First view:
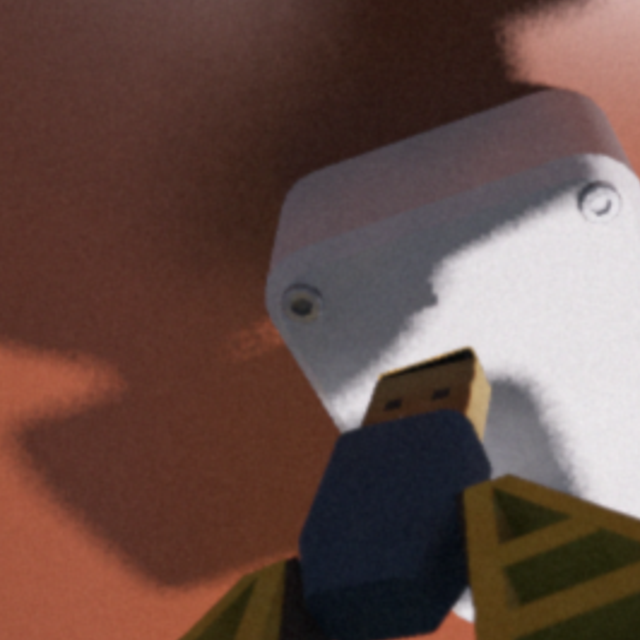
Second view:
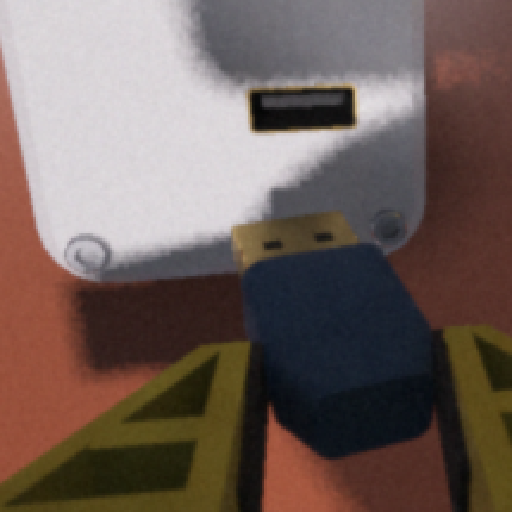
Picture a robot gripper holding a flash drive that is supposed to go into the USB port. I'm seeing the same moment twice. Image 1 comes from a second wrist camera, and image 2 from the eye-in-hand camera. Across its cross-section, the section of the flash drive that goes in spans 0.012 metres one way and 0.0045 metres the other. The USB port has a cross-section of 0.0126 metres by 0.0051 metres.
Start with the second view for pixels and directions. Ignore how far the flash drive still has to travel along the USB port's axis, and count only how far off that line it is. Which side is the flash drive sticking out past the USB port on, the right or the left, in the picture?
left
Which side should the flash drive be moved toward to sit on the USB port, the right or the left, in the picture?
right
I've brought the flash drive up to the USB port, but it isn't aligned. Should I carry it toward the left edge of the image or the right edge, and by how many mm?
The right edge, 5 mm
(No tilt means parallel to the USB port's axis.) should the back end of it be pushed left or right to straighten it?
left
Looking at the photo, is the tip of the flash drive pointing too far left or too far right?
It's pointing too far left.
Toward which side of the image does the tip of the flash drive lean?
Left
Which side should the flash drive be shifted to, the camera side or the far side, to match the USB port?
The camera side, 9 mm.
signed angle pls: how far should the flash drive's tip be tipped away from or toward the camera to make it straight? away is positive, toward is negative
+8°
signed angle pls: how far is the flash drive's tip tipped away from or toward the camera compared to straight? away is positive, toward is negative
-8°
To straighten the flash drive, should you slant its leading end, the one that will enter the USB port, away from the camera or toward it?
away
